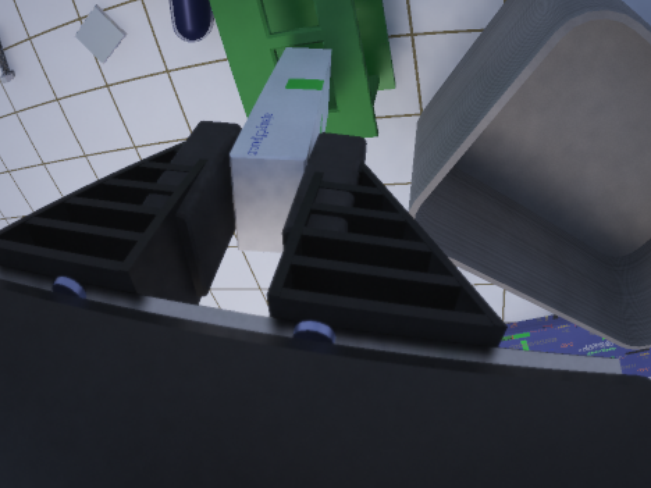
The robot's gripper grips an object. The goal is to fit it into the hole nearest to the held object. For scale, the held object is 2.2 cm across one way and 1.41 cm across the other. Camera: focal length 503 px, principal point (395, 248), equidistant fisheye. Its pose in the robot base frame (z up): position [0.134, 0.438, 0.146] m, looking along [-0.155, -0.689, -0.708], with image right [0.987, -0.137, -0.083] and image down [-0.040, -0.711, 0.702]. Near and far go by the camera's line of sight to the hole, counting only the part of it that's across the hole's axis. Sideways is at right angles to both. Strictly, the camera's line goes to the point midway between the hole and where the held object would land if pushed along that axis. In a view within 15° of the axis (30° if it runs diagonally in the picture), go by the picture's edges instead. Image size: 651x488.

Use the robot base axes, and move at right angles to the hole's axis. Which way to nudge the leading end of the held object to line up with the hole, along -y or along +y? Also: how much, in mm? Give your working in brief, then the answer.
Move right ≈ -0.7 mm, along [0.79, -0.62, 0.00]
Move farther from the camera ≈ 2.4 mm, along [-0.62, -0.79, 0.00]
y: -0.7 × -0.62 + 2.4 × -0.79 = -1.5 mm
Final answer: 1.5 mm -y
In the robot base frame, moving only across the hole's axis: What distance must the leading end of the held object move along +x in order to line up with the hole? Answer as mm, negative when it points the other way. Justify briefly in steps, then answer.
Move right ≈ -0.7 mm, along [0.79, -0.62, 0.00]
Move farther from the camera ≈ 2.4 mm, along [-0.62, -0.79, 0.00]
x: -0.7 × 0.79 + 2.4 × -0.62 = -2.0 mm
Final answer: -2.0
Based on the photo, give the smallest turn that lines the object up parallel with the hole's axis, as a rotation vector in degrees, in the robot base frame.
[6, -9, 0]
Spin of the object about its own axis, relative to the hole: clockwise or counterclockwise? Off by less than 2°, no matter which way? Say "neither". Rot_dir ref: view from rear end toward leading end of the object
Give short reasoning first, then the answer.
Across its leading end, its midline runs from (286, 80) to (328, 82)
Matched to the hole, that would run from (287, 84) to (328, 77)
So it's rolled about 14° clockwise
Final answer: Clockwise
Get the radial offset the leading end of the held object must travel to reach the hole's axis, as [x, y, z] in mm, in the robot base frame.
[-2.0, -1.4, 0.0]
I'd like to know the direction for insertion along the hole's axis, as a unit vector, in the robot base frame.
[0.00, 0.00, -1.00]
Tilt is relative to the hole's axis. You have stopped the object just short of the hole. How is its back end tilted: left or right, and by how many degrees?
Right, 3°
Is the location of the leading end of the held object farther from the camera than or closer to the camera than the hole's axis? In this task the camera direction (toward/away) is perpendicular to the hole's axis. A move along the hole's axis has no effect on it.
Closer
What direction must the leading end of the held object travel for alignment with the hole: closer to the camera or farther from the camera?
Farther
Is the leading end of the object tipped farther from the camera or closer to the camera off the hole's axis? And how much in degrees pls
10° farther
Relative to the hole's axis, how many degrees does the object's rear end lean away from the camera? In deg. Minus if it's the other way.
-10
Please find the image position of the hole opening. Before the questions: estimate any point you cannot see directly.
(305, 80)
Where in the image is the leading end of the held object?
(307, 80)
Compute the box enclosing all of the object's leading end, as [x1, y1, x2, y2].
[286, 48, 330, 112]
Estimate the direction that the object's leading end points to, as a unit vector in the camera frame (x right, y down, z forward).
[-0.05, -0.61, 0.79]
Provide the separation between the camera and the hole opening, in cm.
16.7 cm
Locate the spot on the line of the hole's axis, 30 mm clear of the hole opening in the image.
(280, 127)
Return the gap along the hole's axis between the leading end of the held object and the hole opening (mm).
3.8
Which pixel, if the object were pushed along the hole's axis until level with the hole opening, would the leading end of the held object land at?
(310, 75)
